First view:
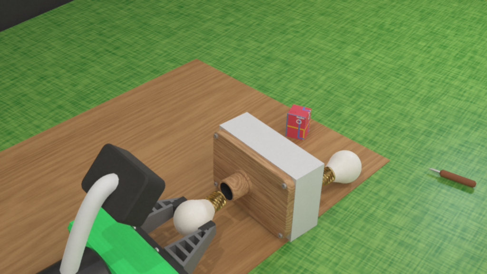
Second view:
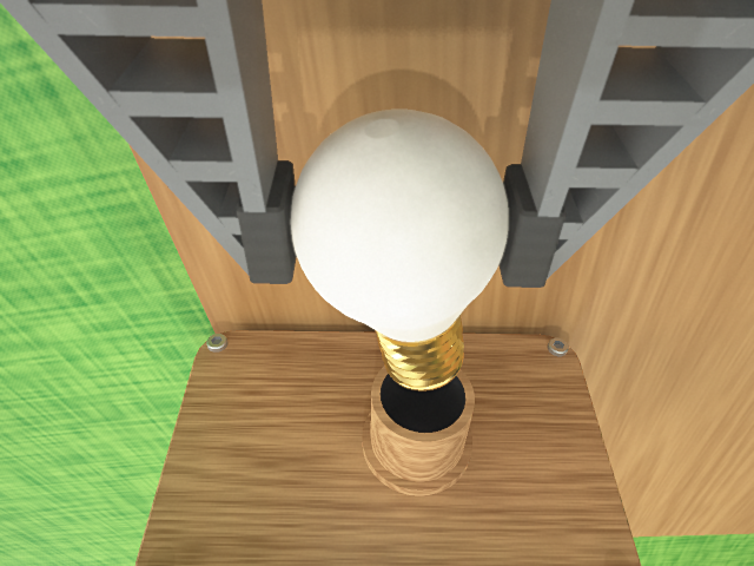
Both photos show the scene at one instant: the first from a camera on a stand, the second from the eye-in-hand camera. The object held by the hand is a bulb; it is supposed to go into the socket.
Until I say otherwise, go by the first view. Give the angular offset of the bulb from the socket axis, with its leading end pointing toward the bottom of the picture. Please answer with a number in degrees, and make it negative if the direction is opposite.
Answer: -7
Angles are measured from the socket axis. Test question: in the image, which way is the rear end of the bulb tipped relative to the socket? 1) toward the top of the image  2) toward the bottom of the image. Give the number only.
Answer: 2
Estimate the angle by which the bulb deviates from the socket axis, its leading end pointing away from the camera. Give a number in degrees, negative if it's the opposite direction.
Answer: +8
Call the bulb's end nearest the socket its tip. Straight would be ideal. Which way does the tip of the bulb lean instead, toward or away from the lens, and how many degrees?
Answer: Away from the lens, 8°
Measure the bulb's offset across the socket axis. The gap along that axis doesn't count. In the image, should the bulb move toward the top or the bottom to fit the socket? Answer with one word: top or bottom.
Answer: top
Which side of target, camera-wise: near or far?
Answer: Far.
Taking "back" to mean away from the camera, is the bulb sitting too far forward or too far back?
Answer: too far back
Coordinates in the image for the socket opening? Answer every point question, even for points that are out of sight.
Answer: (226, 191)
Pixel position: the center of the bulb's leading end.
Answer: (219, 198)
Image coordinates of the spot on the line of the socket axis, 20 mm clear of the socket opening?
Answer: (209, 200)
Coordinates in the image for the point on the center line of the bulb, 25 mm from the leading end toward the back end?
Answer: (201, 211)
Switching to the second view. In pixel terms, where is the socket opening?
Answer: (422, 394)
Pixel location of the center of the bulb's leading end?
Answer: (424, 358)
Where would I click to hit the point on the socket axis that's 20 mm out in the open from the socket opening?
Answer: (430, 335)
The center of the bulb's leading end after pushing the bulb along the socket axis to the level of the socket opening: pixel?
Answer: (421, 379)
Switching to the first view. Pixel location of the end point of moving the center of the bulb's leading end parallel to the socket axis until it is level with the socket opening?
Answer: (226, 194)
